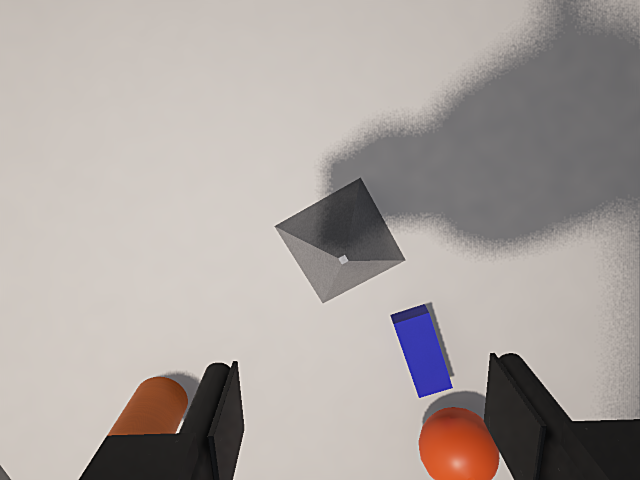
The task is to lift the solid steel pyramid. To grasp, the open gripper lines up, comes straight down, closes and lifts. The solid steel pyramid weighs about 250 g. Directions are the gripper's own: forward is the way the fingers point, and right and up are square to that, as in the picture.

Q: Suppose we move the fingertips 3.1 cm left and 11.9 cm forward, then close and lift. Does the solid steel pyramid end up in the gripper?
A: No.

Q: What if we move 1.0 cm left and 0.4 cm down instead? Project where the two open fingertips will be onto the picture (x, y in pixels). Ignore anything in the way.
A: (206, 408) and (448, 401)

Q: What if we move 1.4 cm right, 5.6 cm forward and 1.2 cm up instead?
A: (296, 278) and (471, 273)

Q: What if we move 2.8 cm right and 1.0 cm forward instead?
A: (337, 370) and (565, 363)

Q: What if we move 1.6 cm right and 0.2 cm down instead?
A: (299, 400) and (543, 392)

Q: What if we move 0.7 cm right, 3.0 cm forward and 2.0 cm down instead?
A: (279, 388) and (470, 382)

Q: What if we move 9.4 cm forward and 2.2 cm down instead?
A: (276, 314) and (414, 309)

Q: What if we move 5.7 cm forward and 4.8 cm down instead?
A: (272, 406) and (430, 401)
